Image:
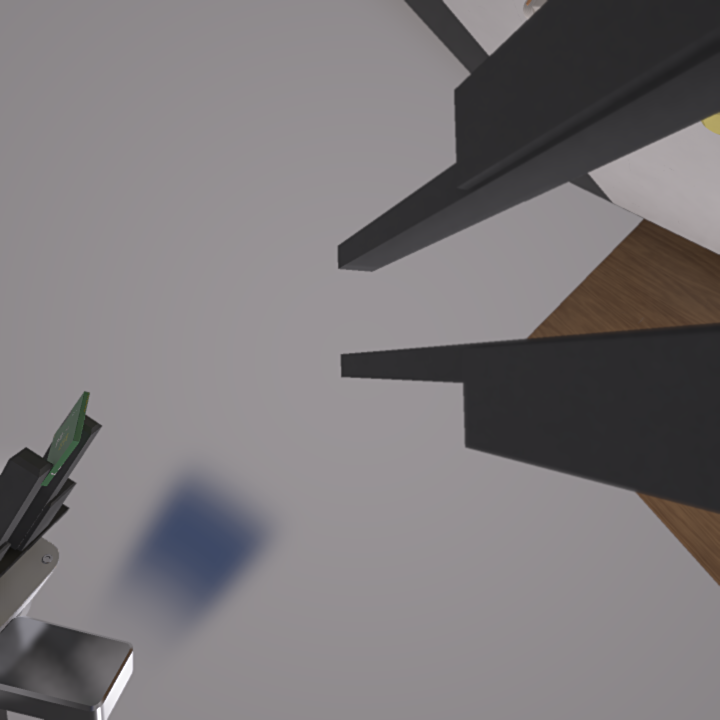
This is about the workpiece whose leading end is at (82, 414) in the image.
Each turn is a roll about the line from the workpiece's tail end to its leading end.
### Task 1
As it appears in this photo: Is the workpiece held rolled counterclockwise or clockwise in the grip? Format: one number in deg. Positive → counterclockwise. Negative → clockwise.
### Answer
31
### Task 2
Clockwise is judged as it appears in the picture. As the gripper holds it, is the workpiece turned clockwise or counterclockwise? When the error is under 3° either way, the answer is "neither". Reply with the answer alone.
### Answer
counterclockwise
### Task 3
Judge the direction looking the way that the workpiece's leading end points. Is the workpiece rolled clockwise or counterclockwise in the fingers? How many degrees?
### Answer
clockwise, 31°
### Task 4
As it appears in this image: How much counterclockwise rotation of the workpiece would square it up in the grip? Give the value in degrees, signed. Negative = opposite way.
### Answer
-31
